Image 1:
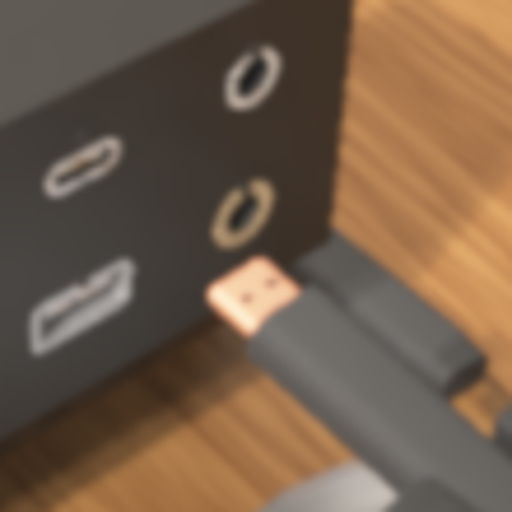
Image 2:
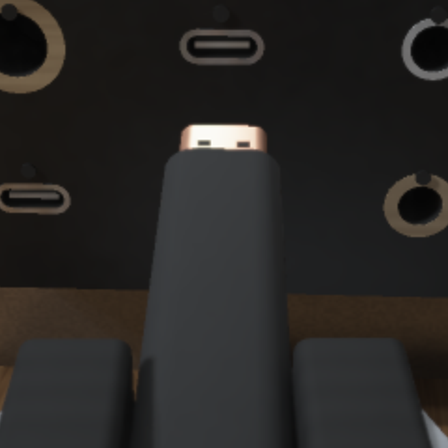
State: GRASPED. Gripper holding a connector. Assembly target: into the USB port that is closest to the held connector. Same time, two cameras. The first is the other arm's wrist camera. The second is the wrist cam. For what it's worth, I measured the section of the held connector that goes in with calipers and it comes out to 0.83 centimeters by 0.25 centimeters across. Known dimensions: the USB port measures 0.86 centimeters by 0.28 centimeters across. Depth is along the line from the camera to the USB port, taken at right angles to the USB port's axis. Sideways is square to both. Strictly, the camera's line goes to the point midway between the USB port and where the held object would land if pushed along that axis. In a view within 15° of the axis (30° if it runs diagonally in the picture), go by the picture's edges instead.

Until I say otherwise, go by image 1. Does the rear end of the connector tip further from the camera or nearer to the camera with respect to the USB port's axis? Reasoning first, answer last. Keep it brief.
If it were straight, the connector would be seen about 59° from end-on
It's seen about 67° from end-on
Its rear end leans 67 - 59 = 8° further from the camera, so its tip points nearer to the camera
So: Further
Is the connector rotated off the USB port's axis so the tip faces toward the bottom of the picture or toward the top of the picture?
Up
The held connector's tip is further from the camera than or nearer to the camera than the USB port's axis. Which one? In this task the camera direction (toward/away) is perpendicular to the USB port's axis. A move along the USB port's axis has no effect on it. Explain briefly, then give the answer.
Image 1: tip at [235, 279], USB port at [83, 166]
Image 2: tip at [224, 135], USB port at [221, 46]
Let g be the gap along the axis, d the offset away from image 1's camera, and s the offset downward in image 1
s ≈ -0.7 mm
In image 1 it looks 20.0 mm out along the axis: 0.81 g + 0.59 d = 20.0
In image 2 it looks 1.9 mm across the axis (right is positive): 0.75 d - 0.66 s = 1.9
Solving: g = 23.3 mm, d = 1.9 mm
So: Further
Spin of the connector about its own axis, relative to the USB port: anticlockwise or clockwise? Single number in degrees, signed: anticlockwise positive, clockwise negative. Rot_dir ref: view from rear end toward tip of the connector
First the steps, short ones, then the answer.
Across its tip, its midline runs from [207, 296] to [262, 262]
Matched to the USB port, that would run from [207, 297] to [262, 261]
So it's rolled about 1° clockwise
So: -1
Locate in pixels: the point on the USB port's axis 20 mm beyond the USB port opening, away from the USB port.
[202, 261]
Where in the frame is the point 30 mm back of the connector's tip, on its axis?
[440, 463]
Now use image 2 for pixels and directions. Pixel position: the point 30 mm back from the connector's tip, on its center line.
[215, 369]
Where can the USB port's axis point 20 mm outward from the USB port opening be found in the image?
[208, 111]
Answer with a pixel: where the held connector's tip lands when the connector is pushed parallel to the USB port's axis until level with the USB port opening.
[236, 56]
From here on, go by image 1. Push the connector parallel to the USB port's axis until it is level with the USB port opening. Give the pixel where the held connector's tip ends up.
[95, 168]
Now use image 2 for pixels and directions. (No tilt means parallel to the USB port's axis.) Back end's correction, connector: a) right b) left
b
